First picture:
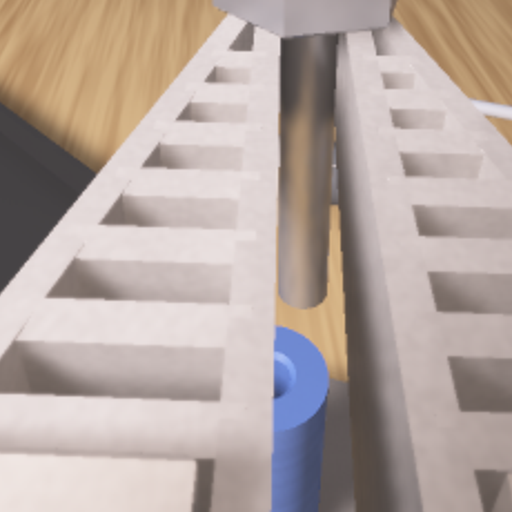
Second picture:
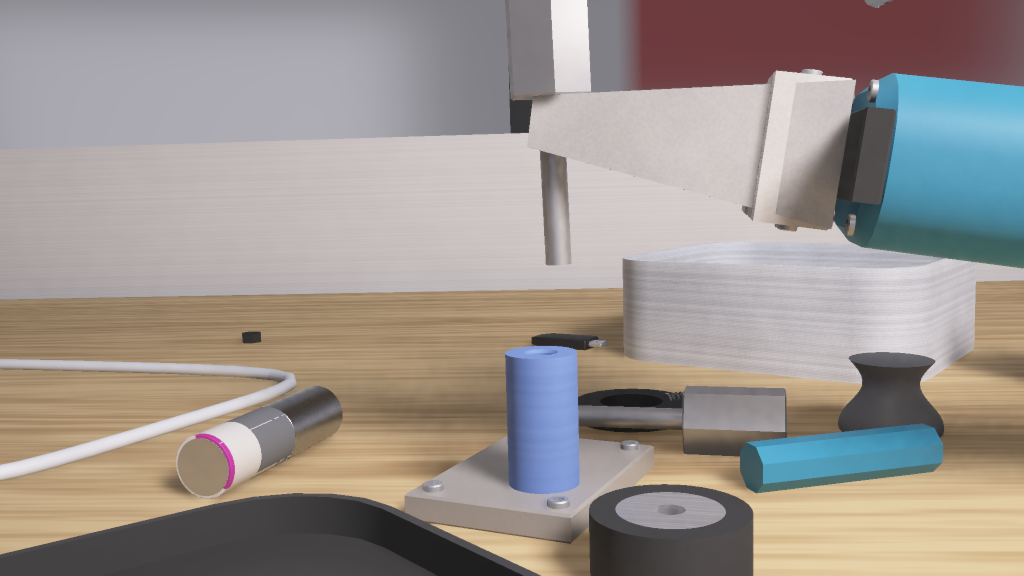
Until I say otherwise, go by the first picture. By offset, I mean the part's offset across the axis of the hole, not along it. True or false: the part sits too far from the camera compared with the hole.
False
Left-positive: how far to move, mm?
4.4 mm
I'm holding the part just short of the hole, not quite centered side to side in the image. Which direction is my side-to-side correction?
Leftward.
